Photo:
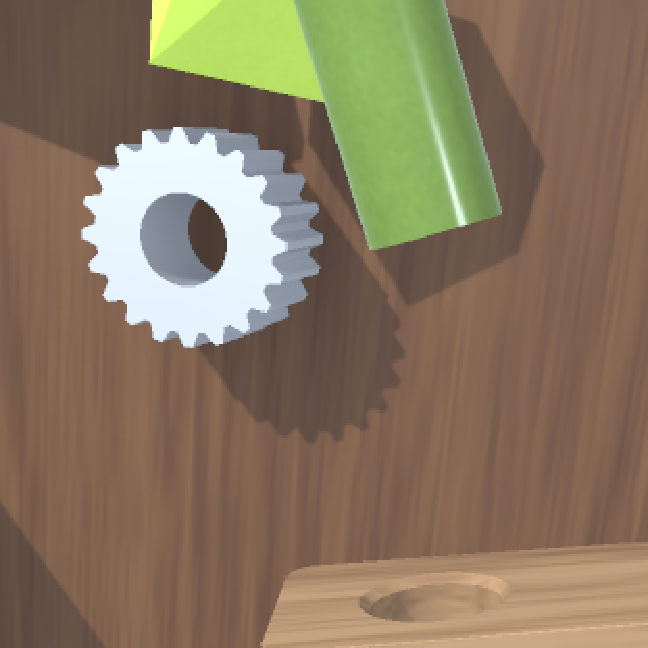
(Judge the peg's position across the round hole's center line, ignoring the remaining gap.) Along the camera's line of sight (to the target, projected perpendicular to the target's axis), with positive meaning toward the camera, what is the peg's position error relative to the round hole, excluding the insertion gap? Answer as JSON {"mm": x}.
{"mm": -2.5}
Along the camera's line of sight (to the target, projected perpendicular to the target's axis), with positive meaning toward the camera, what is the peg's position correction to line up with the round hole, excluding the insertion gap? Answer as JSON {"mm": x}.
{"mm": 2.5}
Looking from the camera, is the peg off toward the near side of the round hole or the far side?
Far side
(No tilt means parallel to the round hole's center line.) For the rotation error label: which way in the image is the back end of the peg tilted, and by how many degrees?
Left, 12°
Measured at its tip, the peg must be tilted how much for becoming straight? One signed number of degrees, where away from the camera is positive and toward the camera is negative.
+2°
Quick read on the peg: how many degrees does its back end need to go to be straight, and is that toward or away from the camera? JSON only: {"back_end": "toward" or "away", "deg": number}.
{"back_end": "toward", "deg": 2}
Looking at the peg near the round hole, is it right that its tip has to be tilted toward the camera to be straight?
No
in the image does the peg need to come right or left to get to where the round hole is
left
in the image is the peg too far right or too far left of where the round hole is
too far right
